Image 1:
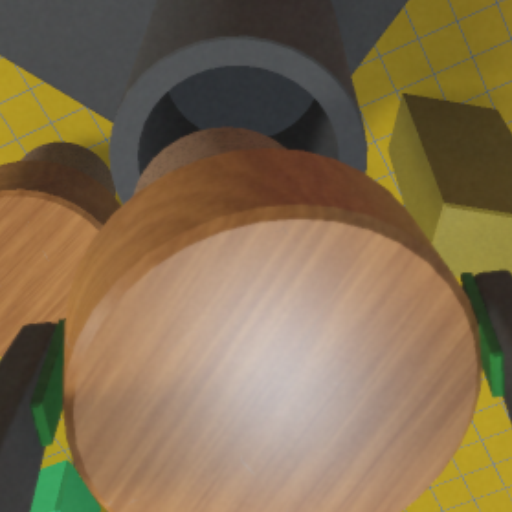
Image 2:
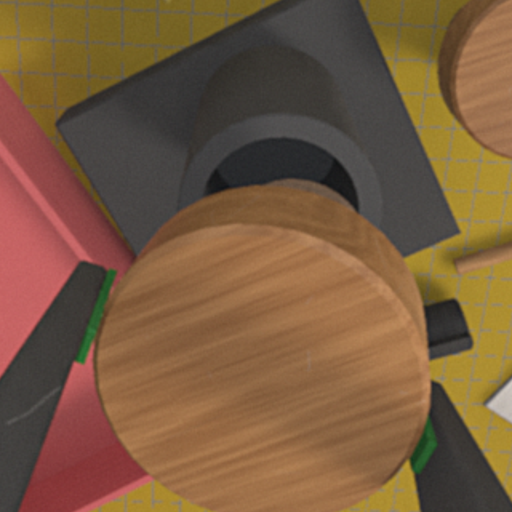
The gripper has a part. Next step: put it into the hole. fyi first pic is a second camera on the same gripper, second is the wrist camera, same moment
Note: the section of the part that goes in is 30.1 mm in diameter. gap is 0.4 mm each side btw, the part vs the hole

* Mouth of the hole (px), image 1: (238, 160)
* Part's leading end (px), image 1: (222, 212)
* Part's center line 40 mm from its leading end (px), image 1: (272, 376)
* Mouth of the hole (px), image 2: (279, 213)
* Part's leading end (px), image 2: (294, 248)
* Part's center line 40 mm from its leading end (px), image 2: (260, 367)
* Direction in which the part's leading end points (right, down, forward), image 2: [0.16, -0.33, 0.93]
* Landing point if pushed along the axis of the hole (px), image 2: (290, 214)
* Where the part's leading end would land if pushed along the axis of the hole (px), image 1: (225, 166)

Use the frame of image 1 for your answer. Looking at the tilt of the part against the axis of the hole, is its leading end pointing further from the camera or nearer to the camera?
Further

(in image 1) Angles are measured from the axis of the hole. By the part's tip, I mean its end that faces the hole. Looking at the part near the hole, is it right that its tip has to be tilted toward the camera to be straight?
Yes

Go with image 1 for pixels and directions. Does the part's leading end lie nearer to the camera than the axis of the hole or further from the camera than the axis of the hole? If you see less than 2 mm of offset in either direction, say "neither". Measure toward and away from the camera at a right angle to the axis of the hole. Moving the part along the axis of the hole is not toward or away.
neither

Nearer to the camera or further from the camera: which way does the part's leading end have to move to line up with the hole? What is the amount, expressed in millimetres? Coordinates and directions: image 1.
Nearer, 1 mm

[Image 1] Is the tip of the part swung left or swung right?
It's swung left.
